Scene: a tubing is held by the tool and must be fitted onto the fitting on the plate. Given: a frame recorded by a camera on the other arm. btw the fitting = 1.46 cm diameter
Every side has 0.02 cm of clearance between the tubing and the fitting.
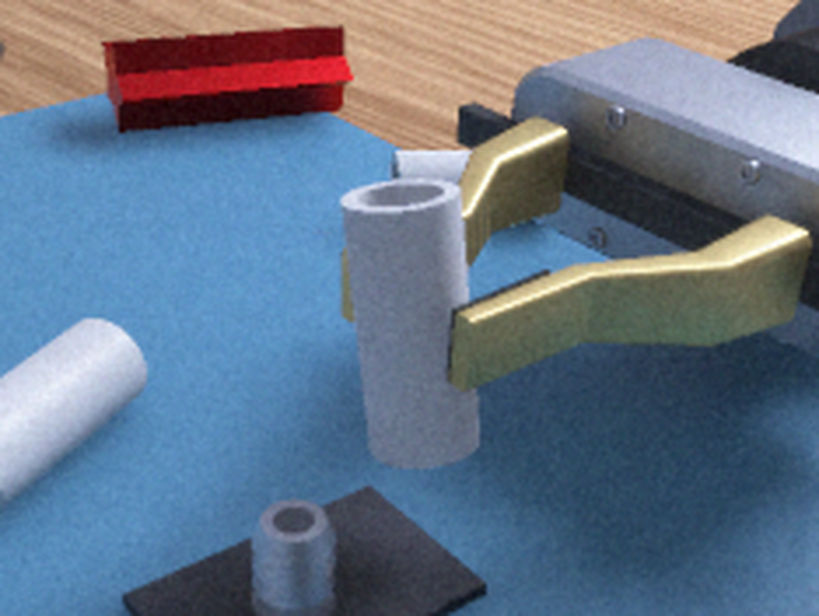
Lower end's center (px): (425, 444)
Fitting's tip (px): (293, 520)
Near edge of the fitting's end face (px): (291, 542)
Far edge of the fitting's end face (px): (296, 499)
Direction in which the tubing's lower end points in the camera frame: [0.09, 0.91, 0.40]
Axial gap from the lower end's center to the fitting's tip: 2 mm
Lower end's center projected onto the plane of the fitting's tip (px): (424, 455)

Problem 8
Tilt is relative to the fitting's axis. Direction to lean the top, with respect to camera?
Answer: Toward the camera.

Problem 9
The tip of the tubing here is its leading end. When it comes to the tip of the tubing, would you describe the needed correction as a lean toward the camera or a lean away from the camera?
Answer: Away

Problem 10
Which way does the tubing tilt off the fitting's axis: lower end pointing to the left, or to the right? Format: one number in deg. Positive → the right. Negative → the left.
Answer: 8

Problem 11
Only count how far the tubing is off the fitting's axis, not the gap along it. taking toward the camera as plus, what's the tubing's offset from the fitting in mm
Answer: -20 mm

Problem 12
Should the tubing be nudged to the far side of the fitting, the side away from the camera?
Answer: No
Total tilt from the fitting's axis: 13°
